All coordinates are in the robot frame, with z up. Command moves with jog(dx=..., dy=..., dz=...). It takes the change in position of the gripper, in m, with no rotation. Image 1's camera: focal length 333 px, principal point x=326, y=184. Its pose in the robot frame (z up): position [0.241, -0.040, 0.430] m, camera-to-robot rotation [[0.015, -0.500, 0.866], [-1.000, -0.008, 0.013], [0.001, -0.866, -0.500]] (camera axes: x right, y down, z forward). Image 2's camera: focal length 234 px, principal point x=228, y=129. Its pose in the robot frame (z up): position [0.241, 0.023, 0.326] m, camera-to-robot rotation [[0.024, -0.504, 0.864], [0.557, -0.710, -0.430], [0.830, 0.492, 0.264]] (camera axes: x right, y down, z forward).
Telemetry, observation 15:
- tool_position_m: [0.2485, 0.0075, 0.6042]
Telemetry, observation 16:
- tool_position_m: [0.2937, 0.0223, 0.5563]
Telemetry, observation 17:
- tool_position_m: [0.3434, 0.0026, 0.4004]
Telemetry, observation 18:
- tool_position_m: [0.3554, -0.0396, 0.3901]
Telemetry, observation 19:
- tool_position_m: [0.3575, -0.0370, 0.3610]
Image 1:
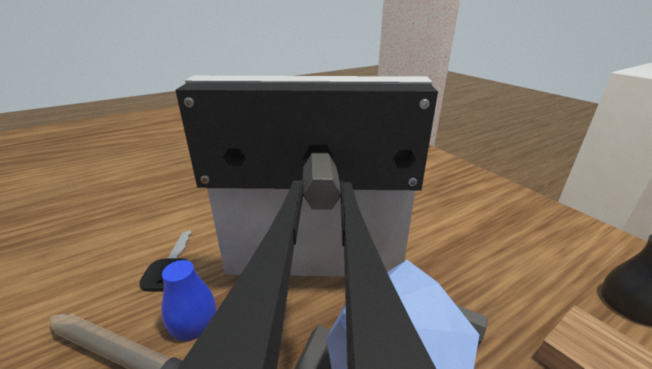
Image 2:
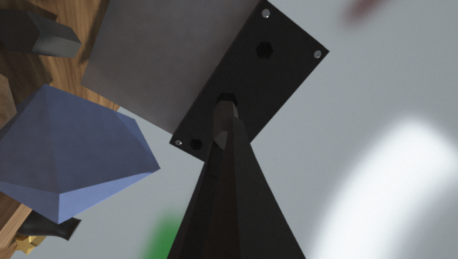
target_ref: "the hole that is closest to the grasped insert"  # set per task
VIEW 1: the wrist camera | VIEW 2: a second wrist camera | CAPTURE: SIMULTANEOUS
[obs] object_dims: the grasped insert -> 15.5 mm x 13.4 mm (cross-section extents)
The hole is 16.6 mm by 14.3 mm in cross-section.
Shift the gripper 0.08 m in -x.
jog(dx=-0.0800, dy=0.0000, dz=0.0000)
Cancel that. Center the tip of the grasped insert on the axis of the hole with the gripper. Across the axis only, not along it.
jog(dx=0.0000, dy=0.0008, dz=0.0000)
